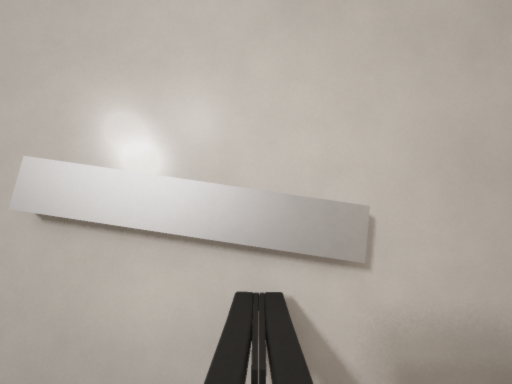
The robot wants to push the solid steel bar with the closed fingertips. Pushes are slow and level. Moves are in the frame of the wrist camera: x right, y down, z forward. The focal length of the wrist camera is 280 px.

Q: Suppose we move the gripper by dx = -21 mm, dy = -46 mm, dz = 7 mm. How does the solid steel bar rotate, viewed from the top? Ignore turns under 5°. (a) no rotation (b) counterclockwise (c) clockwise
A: b

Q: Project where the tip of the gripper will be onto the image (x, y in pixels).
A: (216, 200)

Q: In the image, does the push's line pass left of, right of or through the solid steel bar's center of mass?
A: Right of it

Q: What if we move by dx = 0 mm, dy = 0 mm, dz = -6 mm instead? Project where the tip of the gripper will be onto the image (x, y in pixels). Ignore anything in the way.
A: (259, 305)

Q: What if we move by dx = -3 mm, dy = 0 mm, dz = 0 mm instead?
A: (252, 300)

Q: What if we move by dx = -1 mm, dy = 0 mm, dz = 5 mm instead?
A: (256, 296)
